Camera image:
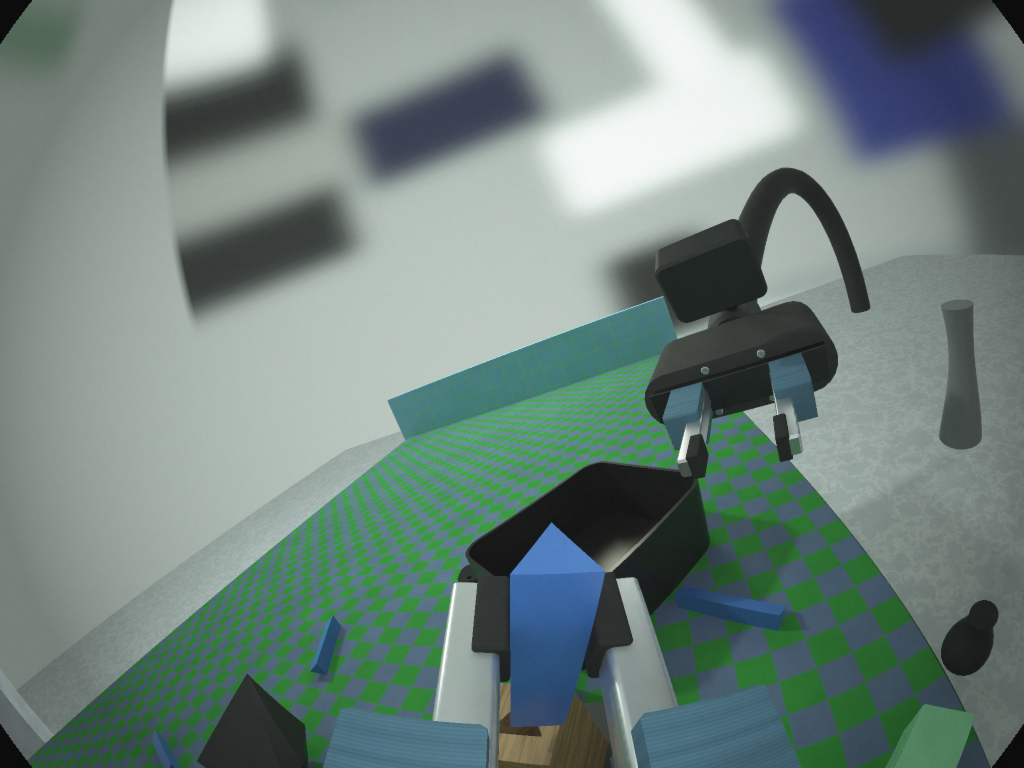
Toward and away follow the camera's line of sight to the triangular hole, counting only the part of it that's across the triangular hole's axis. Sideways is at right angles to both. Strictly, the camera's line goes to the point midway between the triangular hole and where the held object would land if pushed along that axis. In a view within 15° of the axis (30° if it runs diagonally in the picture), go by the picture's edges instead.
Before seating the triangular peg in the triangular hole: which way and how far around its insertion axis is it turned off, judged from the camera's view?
counterclockwise 16°
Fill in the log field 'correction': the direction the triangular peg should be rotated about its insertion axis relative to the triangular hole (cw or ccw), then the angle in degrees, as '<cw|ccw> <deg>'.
cw 16
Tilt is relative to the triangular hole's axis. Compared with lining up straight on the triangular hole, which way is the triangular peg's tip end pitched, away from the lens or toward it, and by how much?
Away from the lens, 19°
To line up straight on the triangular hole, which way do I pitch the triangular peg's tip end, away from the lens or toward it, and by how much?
Toward the lens, 19°
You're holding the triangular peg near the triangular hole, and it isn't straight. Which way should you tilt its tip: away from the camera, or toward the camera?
toward
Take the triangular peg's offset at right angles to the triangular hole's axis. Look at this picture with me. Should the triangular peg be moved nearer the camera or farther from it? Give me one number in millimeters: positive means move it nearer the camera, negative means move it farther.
-5.6 mm
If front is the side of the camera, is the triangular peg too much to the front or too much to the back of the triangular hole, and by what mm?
Too much to the front, 5.6 mm.
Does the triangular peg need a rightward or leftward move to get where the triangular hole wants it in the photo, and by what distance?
Leftward, 5.3 mm
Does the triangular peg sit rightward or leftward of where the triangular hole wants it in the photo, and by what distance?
Rightward, 5.3 mm
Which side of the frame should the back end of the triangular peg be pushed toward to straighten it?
Left
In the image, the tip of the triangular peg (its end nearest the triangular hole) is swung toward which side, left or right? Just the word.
left
